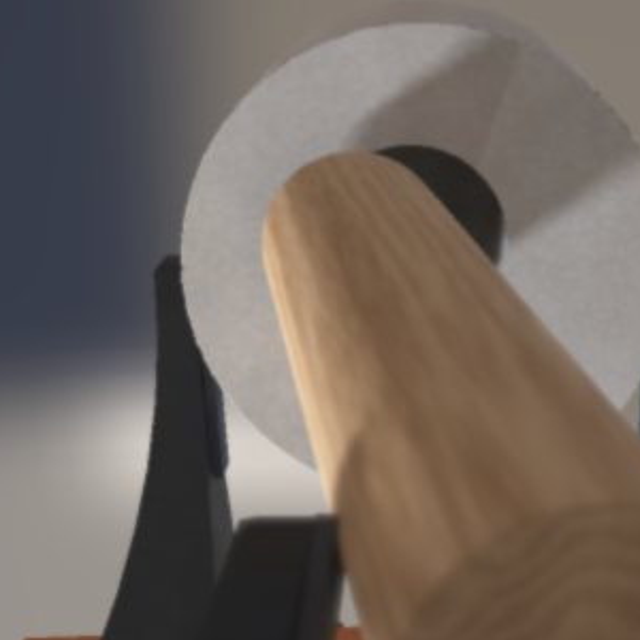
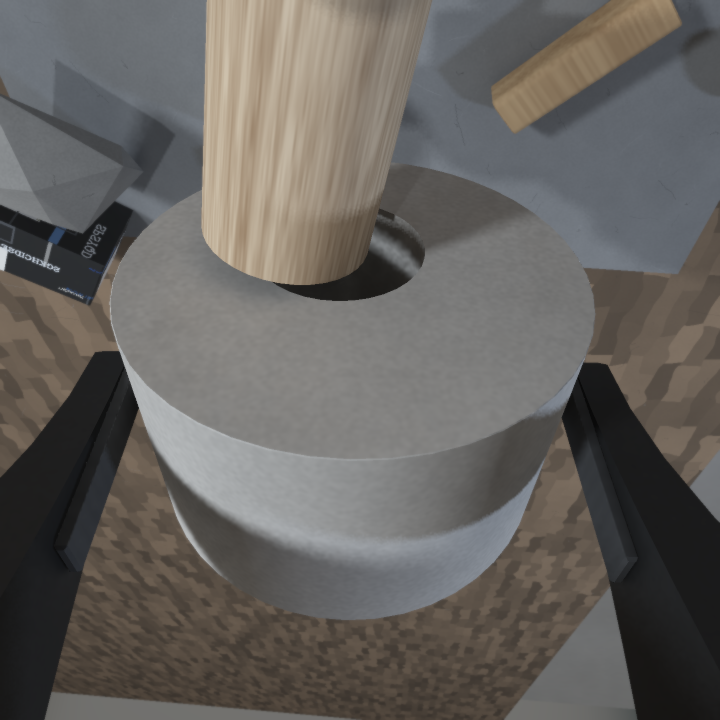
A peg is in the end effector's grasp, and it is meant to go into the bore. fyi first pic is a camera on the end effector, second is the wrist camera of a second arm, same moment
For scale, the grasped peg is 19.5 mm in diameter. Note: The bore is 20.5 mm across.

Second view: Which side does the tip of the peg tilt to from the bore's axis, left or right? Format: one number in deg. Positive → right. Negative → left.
-10.0
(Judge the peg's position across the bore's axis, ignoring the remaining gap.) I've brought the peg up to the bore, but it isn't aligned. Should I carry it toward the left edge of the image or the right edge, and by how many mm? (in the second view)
The right edge, 6.1 mm
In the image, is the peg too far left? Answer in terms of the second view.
Yes
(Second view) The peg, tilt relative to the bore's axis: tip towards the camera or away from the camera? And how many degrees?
away, 1.2°
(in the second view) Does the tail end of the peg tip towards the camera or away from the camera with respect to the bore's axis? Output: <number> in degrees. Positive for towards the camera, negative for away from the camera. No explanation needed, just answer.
1.2
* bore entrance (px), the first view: [413, 240]
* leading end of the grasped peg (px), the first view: [355, 244]
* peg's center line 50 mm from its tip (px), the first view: [442, 410]
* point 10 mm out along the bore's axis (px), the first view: [412, 264]
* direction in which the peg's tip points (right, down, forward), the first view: [-0.28, -0.41, 0.87]
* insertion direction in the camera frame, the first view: [-0.10, -0.41, 0.90]
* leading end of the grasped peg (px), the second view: [287, 231]
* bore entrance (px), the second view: [339, 246]
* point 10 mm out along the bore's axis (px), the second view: [339, 169]
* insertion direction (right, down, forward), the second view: [-0.03, 0.71, 0.70]
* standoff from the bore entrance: 1.9 mm
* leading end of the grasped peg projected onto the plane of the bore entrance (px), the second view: [288, 245]
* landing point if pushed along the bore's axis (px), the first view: [356, 239]
